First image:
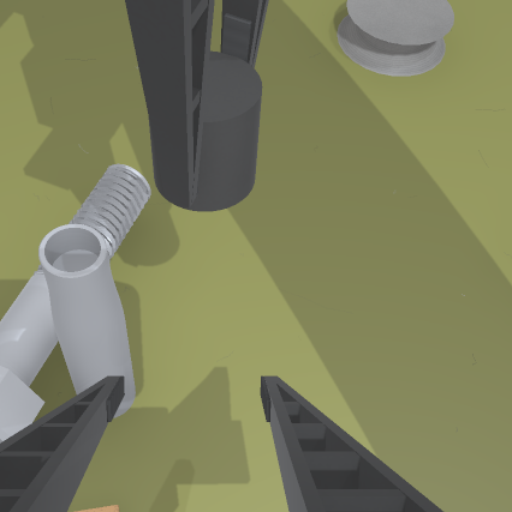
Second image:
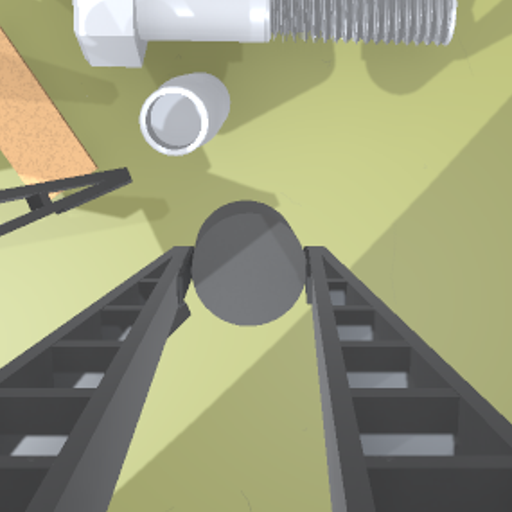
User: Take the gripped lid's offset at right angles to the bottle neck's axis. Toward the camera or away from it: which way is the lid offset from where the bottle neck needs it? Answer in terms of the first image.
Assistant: Away
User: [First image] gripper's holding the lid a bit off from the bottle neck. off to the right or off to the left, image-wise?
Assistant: to the right
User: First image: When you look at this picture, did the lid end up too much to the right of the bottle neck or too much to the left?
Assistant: right
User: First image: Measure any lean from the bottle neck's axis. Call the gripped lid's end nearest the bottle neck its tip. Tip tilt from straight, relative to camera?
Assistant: 5° toward the camera.
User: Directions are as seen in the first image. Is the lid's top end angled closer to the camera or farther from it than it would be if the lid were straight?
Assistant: It's angled farther from the camera.
